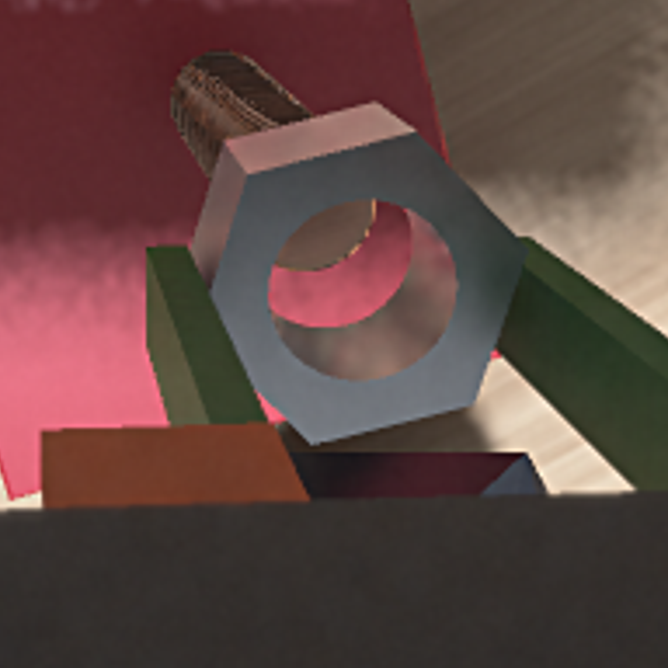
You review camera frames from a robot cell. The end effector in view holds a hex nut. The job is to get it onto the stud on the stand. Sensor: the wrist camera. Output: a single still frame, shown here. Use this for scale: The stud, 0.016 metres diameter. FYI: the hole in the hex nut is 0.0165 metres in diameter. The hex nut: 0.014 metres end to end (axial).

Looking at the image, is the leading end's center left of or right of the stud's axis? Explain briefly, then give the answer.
Leading end at (327, 246), stud at (307, 206)
Gap along the axis ≈ 18.9 mm
Pushed straight on, it lands at (288, 197)
Its miss has a component of 19.0 px left
Scale that way ≈ 9.09 px/mm
Offset = 19.0 / 9.09 = 2.1 mm
Answer: left
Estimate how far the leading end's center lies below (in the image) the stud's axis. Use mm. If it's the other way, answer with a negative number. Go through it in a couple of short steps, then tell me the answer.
Leading end at (327, 246), stud at (307, 206)
Gap along the axis ≈ 18.9 mm
Pushed straight on, it lands at (288, 197)
Its miss has a component of 9.1 px up in the image
Scale that way ≈ 8.83 px/mm
Offset = 9.1 / 8.83 = 1.0 mm
Answer: -1.0
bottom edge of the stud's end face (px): (304, 269)
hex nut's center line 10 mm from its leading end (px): (352, 278)
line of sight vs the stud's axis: 19°
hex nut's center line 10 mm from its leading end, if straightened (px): (352, 278)
